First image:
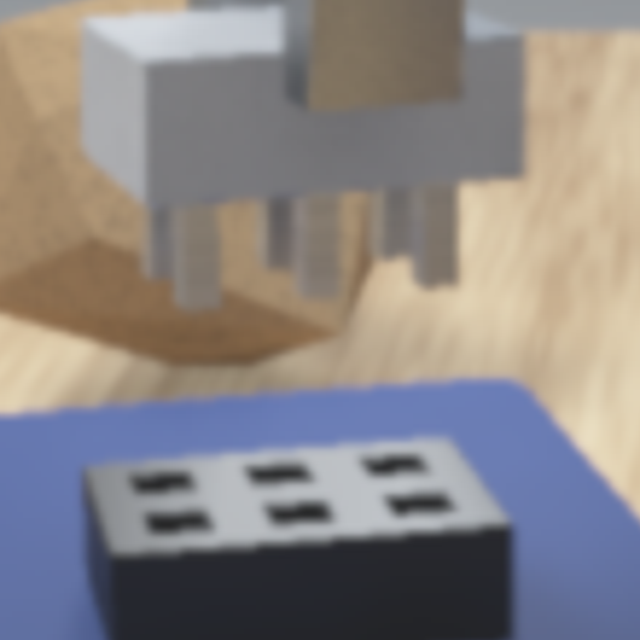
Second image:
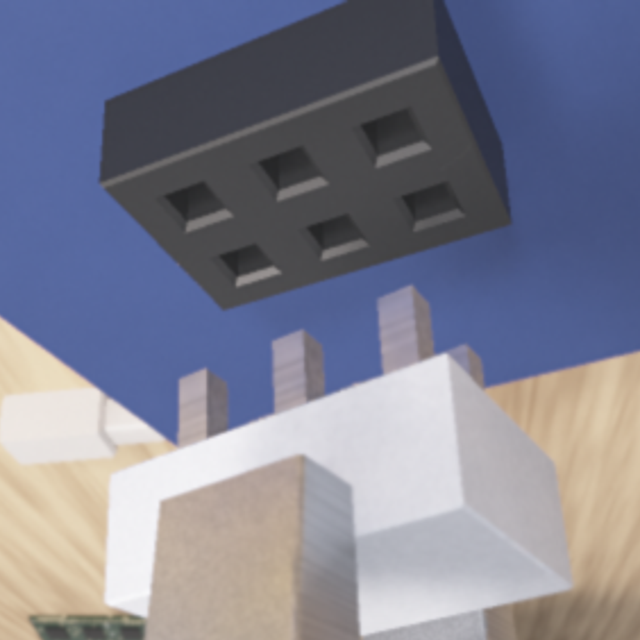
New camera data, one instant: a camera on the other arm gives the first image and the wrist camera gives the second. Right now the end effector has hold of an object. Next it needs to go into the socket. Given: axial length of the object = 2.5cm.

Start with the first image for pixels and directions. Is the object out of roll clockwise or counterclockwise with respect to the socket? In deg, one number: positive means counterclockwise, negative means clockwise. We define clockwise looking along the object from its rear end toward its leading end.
+7.7
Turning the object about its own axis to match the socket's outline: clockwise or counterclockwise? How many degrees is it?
Clockwise, 7.7°
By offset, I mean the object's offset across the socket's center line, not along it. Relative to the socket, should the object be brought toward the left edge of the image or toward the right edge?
It should be brought toward the left edge.
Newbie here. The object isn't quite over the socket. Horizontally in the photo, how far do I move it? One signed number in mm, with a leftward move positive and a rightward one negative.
+1.5 mm
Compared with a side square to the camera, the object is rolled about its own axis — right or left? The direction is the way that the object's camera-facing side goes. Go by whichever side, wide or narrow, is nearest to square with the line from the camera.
Right
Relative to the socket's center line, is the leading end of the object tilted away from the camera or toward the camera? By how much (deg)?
Toward, 0.6°
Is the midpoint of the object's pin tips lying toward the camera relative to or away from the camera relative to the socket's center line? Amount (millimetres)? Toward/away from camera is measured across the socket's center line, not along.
Away, 0.7 mm
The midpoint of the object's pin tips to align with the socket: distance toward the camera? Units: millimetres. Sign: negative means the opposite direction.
+0.7
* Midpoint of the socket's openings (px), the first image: (288, 493)
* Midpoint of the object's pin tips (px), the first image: (298, 279)
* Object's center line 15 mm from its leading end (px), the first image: (297, 130)
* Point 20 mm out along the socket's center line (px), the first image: (283, 301)
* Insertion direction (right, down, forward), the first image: [0.05, 0.96, 0.26]
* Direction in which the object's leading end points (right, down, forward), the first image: [0.03, 0.97, 0.25]
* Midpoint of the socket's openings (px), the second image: (312, 207)
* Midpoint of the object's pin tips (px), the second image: (329, 369)
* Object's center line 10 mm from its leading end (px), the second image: (334, 454)
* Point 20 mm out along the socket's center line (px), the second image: (317, 359)
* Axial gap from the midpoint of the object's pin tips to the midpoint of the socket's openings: 21.9 mm
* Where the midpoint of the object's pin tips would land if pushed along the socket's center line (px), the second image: (323, 200)
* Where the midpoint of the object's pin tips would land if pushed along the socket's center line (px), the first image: (303, 490)
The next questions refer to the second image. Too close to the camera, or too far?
Too close.
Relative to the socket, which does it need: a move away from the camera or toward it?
away
